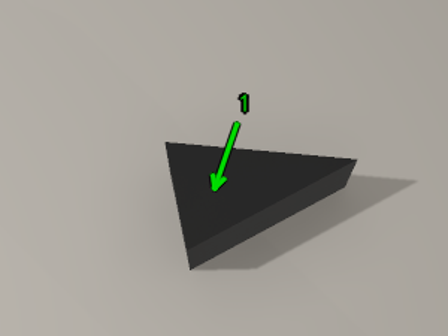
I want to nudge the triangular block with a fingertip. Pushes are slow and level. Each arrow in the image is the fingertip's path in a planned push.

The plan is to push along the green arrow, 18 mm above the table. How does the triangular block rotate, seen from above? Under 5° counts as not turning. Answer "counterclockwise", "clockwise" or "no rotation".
counterclockwise
